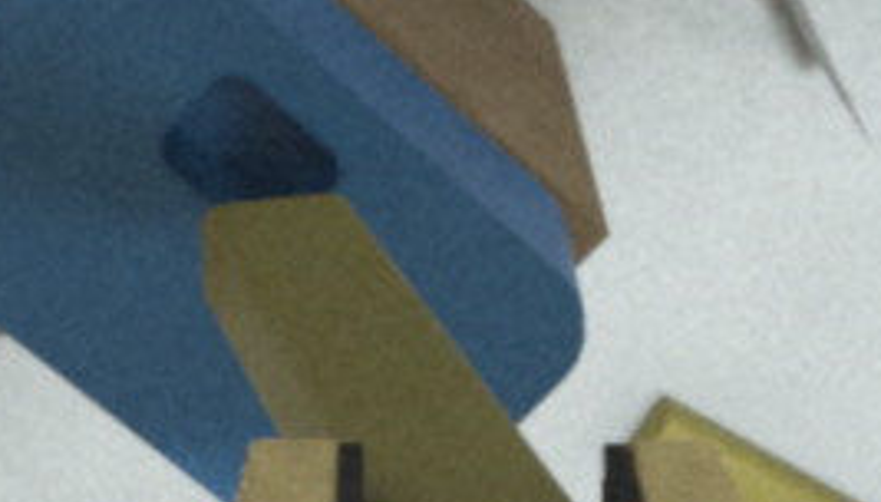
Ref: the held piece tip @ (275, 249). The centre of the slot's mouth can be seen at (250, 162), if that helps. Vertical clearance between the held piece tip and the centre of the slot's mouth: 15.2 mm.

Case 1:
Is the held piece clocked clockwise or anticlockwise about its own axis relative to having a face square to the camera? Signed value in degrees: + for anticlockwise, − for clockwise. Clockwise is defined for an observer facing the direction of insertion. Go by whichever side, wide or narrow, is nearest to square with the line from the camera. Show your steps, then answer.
Across its tip, its midline runs from (207, 256) to (343, 241)
Square to the camera, that would run from (217, 286) to (334, 211)
So it's rolled about 29° clockwise
Final answer: -29
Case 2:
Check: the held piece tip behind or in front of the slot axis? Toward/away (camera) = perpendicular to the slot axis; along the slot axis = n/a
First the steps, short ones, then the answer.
Tip at (275, 249), slot at (250, 162)
Gap along the axis ≈ 15.2 mm
Pushed straight in, it lands at (281, 199)
Its miss has a component of 31.9 px away from the viewer
Scale that way ≈ 8.78 px/mm
Offset = 31.9 / 8.78 = 3.6 mm
Final answer: Behind
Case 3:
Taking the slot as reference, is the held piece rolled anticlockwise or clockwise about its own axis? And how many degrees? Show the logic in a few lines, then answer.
Across its tip, its midline runs from (207, 256) to (343, 241)
Matched to the slot, that would run from (223, 210) to (326, 286)
So it's rolled about 42° anticlockwise
Final answer: 42° anticlockwise
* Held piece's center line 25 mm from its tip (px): (339, 348)
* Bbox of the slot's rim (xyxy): [148, 65, 350, 255]
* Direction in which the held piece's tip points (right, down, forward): [-0.28, -0.45, 0.85]
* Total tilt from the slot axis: 16°
